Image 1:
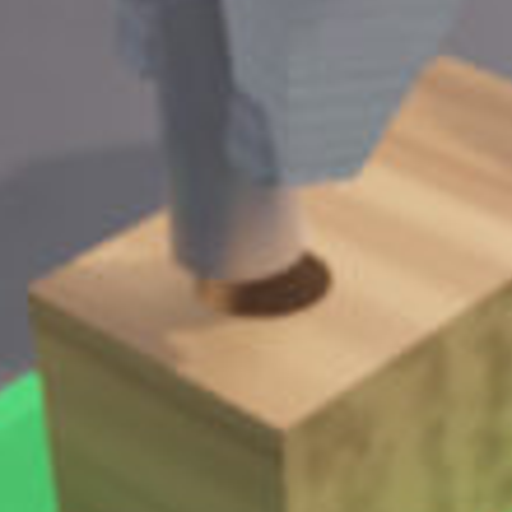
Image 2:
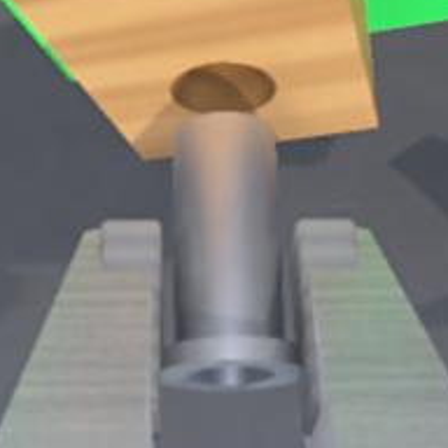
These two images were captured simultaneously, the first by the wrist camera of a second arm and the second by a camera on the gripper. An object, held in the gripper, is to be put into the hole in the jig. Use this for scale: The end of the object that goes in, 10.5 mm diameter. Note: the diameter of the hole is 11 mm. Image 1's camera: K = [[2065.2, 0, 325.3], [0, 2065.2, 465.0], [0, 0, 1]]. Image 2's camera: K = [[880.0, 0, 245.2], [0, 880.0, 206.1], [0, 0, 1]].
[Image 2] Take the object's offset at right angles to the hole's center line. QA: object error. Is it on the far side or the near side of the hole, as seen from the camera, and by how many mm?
Far side, 2.2 mm
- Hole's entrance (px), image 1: (263, 280)
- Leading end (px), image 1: (236, 244)
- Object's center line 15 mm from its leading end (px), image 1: (226, 69)
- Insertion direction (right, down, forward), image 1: [0.02, 0.78, 0.62]
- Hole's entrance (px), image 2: (223, 90)
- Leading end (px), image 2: (224, 136)
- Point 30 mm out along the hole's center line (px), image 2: (231, 379)
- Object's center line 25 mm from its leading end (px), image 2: (230, 375)
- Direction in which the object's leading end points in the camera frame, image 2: [-0.03, -0.92, 0.38]
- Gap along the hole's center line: 0.0042 m
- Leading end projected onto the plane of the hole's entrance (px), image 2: (223, 101)
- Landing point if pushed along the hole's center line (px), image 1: (239, 288)
